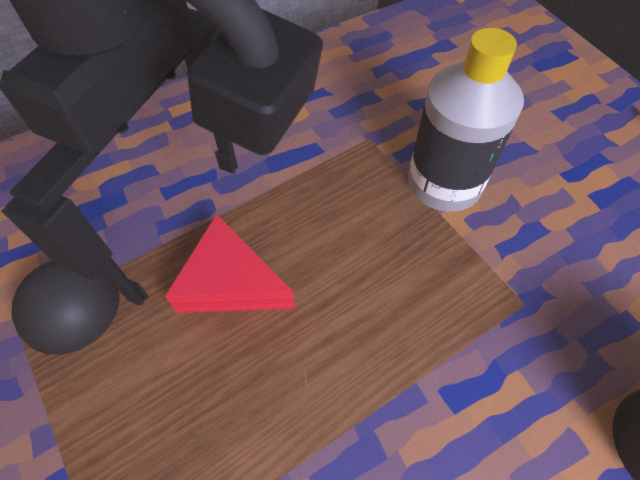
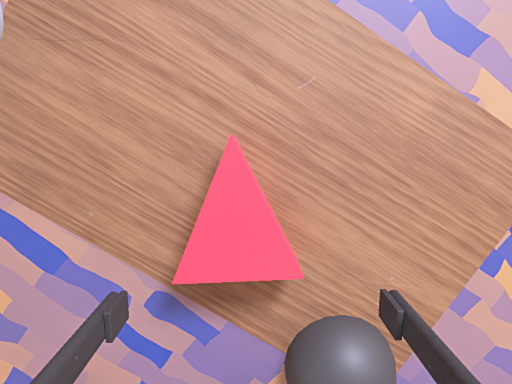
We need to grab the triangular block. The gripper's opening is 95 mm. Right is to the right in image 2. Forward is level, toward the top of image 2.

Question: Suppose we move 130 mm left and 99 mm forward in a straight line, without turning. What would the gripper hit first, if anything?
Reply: The bottle
